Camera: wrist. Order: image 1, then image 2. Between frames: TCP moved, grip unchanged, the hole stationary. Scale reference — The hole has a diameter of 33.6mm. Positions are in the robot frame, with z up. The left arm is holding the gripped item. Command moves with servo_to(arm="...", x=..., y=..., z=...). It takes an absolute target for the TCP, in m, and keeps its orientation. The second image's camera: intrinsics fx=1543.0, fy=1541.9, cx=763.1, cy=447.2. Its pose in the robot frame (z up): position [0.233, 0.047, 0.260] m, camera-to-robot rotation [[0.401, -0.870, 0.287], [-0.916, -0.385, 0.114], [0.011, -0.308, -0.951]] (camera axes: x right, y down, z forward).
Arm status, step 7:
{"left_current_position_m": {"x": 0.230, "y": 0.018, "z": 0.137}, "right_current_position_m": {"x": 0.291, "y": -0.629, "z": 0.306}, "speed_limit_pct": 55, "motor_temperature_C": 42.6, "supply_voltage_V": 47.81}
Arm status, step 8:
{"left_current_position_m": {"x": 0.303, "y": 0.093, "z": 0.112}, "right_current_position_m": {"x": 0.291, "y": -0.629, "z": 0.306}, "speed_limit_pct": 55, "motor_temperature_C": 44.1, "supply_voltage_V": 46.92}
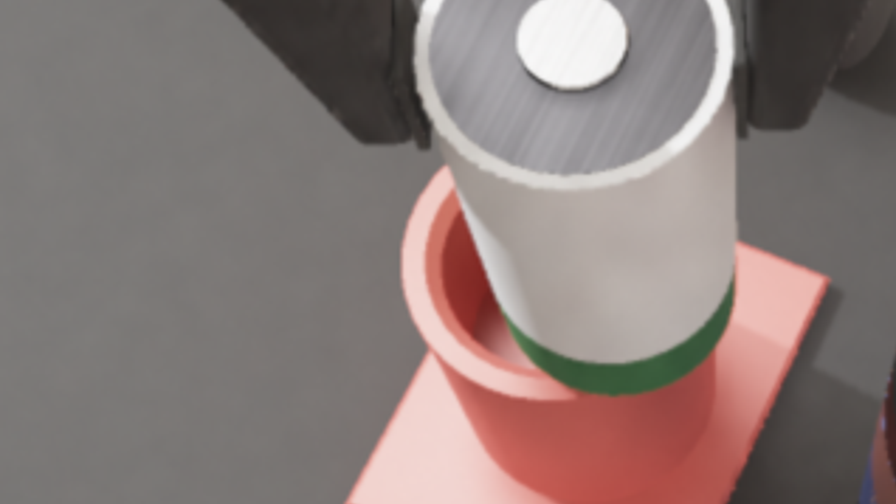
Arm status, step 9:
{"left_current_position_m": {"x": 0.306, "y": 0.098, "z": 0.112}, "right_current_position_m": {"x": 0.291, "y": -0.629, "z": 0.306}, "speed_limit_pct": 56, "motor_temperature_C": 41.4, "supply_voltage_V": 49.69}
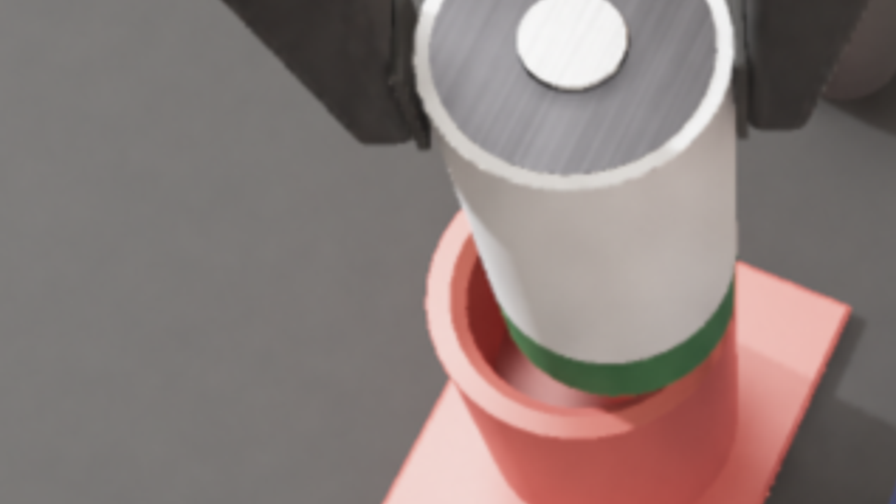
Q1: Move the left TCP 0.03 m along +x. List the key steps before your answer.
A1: Now at {"x": 0.306, "y": 0.098, "z": 0.112}
Move by {"x": 0.030, "y": 0.000, "z": 0.000}
x: 0.306 + 0.030 = 0.336
y: 0.098 + 0.000 = 0.098
z: 0.112 + 0.000 = 0.112
Answer: servo_to(arm="left", x=0.336, y=0.098, z=0.112)
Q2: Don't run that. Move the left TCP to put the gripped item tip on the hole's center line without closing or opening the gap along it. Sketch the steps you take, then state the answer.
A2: Now at {"x": 0.306, "y": 0.098, "z": 0.112}
Move by {"x": -0.002, "y": 0.005, "z": 0.000}
x: 0.306 - 0.002 = 0.304
y: 0.098 + 0.005 = 0.103
z: 0.112 + 0.000 = 0.112
Answer: servo_to(arm="left", x=0.304, y=0.103, z=0.112)
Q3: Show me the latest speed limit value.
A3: 56%
